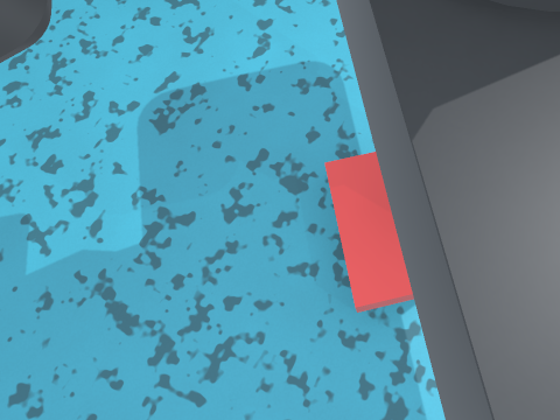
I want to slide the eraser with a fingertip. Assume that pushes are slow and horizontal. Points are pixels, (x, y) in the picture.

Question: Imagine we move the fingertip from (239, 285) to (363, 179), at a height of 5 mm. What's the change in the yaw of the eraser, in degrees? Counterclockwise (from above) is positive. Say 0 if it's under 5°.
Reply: -36
